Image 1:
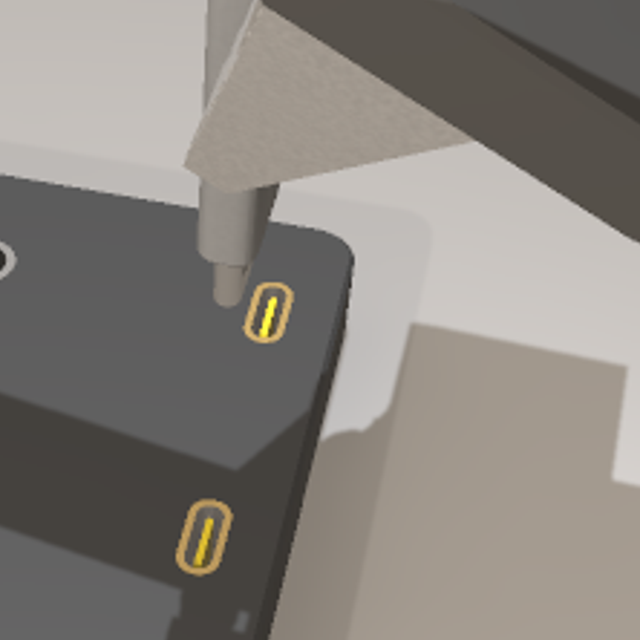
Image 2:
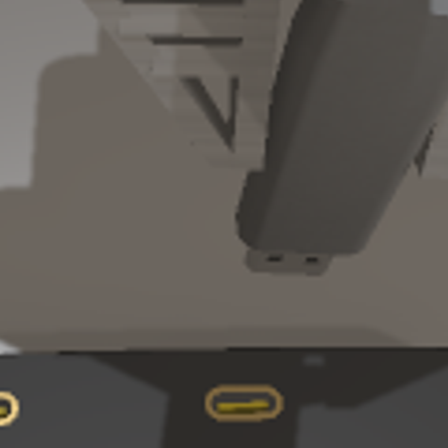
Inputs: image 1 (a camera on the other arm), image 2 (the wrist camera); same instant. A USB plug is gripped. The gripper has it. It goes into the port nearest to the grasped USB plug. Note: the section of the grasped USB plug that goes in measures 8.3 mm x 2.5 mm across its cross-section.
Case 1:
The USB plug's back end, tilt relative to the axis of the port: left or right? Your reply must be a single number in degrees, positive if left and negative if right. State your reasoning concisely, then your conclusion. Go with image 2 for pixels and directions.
Lower end at [286, 264]
30 mm back along its center line: [365, 75]
If it were straight, that would be at [339, 73]
The difference has a component of 26.4 px right
At about 14.14 px/mm, that's 26.4 / 14.14 = 1.9 mm
Its back end leans asin(1.9 / 30) = 4° that way, so its lower end points left
So: -4

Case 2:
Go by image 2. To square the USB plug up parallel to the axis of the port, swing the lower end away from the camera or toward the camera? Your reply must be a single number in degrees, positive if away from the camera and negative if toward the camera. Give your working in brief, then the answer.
Lower end at [286, 264]
30 mm back along its center line: [365, 75]
If it were straight, that would be at [339, 73]
The difference has a component of 6.2 px away from the camera
At about 10.4 px/mm, that's 6.2 / 10.4 = 0.6 mm
Its back end leans asin(0.6 / 30) = 1° that way, so its lower end points toward the camera
So: 1

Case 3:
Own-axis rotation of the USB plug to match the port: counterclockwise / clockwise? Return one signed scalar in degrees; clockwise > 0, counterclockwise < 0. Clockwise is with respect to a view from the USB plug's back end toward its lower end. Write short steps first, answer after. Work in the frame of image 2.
Across its lower end, its midline runs from [244, 262] to [326, 266]
Matched to the port, that would run from [244, 262] to [326, 265]
So it's rolled about 1° clockwise
So: -1

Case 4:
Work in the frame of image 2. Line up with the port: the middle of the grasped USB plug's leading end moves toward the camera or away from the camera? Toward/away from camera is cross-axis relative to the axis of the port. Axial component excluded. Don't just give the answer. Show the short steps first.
Image 2: lower end at [286, 264], port at [243, 403]
Image 1: lower end at [234, 275], port at [204, 536]
Let g be the gap along the axis, d the offset away from image 2's camera, and s the offset to the right in image 2
s ≈ 0.3 mm
In image 2 it looks 14.3 mm out along the axis: 0.34 g + 0.94 d = 14.3
In image 1 it looks 23.7 mm out along the axis: 0.65 g - 0.35 d - 0.68 s = 23.7
Solving: g = 37.6 mm, d = 1.6 mm
So: Toward

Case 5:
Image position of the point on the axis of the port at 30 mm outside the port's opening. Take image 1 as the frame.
[219, 329]

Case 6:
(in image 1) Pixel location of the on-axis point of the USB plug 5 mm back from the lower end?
[237, 236]

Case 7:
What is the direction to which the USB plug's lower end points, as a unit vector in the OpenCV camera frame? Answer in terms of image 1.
[0.01, 0.63, 0.78]

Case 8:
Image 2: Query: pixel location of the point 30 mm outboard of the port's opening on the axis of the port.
[270, 308]

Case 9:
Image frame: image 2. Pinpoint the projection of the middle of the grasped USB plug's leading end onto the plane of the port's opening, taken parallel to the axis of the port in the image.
[249, 394]

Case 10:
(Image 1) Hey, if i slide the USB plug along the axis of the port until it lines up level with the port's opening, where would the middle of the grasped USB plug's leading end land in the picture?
[213, 544]

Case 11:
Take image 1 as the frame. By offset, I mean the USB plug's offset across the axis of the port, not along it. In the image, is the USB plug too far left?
No

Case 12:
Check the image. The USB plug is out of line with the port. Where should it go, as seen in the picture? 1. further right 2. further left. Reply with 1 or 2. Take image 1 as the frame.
2
